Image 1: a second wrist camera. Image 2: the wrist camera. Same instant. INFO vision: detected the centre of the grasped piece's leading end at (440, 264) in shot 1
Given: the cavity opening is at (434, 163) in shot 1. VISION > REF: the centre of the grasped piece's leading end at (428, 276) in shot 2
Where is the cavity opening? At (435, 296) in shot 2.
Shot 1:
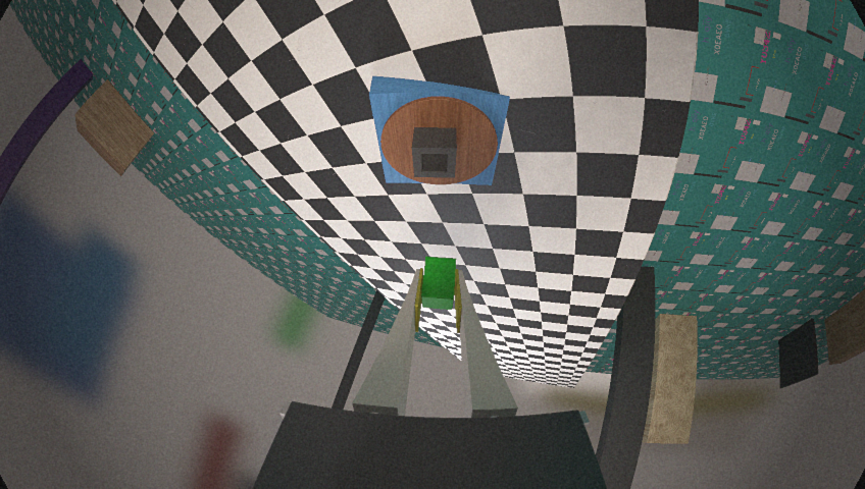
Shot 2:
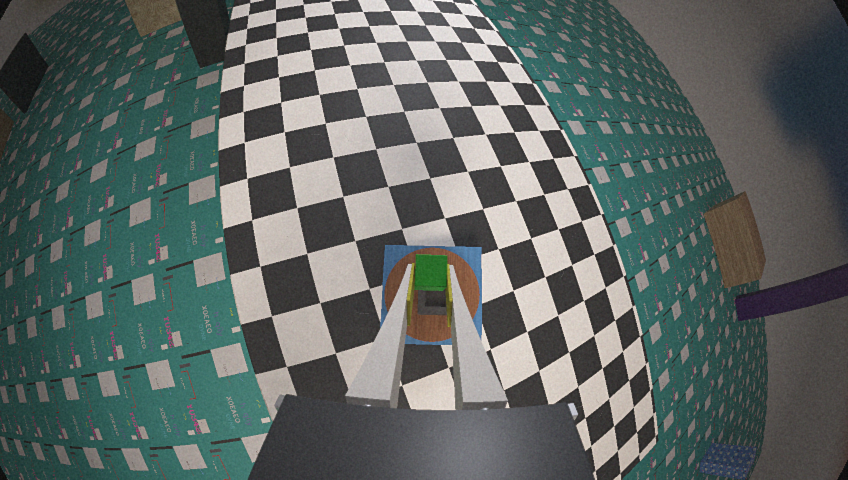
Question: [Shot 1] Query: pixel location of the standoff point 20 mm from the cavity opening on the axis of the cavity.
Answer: (433, 183)
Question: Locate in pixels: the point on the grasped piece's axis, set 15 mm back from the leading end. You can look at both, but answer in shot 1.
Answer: (438, 286)
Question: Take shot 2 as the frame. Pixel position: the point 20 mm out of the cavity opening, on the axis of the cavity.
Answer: (436, 293)
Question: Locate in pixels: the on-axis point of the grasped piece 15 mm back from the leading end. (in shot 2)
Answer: (430, 273)
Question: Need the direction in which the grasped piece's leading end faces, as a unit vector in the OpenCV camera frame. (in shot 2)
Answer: [-0.03, 0.24, 0.97]
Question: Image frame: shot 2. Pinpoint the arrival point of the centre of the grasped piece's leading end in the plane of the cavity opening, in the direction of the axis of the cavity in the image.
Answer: (428, 292)
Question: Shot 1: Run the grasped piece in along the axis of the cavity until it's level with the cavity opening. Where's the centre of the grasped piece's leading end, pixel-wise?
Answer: (442, 166)
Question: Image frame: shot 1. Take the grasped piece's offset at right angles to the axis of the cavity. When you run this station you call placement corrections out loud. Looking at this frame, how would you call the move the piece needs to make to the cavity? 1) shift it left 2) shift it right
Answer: 1
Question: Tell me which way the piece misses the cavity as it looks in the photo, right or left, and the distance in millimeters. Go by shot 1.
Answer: Right, 6.4 millimeters
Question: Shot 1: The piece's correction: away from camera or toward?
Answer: Toward the camera.
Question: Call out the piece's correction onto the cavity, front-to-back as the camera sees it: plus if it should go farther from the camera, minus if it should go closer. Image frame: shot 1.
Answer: -3.5 mm
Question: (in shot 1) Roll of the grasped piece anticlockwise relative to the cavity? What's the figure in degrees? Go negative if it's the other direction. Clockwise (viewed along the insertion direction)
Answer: 0
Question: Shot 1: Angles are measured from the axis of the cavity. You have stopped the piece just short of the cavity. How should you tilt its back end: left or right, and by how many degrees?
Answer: Right, 3°
